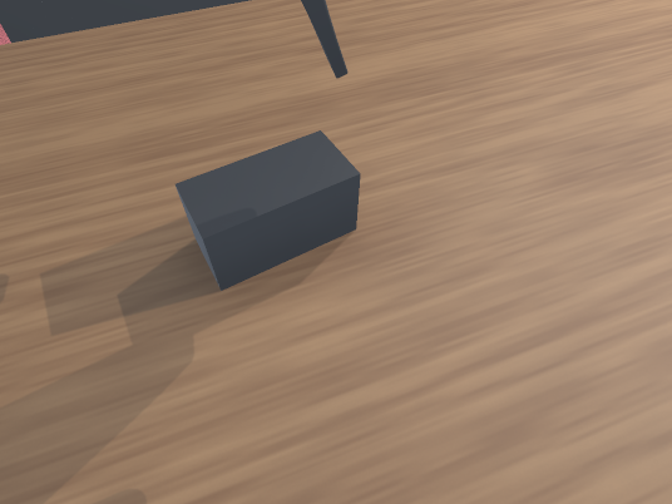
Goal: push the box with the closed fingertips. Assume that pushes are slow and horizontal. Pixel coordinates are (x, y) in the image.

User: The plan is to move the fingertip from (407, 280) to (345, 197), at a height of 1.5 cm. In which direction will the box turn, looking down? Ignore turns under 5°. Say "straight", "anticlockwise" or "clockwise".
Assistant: anticlockwise
